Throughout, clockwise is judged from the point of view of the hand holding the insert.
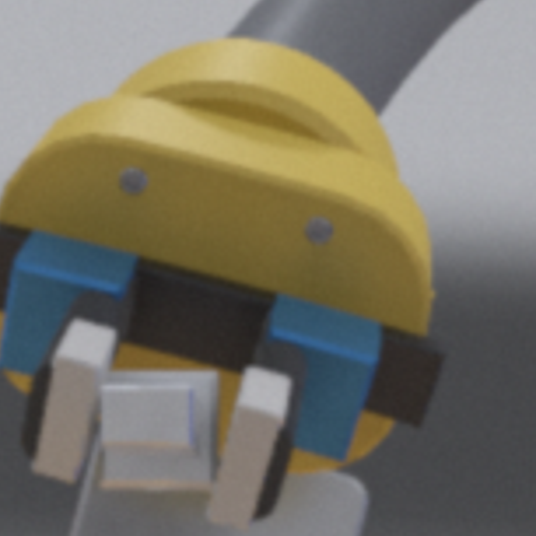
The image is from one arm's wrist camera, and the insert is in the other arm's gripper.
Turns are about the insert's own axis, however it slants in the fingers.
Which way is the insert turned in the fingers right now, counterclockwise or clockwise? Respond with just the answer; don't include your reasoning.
clockwise
